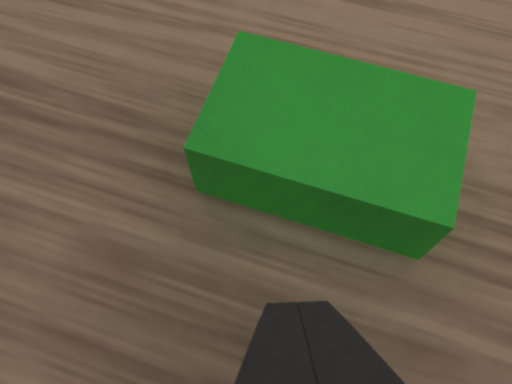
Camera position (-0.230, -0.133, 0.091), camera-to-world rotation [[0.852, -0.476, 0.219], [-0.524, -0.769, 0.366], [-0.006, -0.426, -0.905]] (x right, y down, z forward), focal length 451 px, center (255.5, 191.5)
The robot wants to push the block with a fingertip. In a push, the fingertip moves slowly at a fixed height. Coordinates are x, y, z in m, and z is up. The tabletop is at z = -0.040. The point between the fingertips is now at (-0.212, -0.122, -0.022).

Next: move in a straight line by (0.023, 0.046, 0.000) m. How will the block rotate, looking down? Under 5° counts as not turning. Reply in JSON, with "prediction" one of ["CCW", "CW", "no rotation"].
{"prediction": "CW"}

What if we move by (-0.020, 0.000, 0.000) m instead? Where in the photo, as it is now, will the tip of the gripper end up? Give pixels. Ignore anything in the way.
(224, 361)

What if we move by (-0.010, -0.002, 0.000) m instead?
(266, 343)

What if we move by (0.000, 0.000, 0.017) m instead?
(302, 301)

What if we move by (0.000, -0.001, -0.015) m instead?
(293, 327)
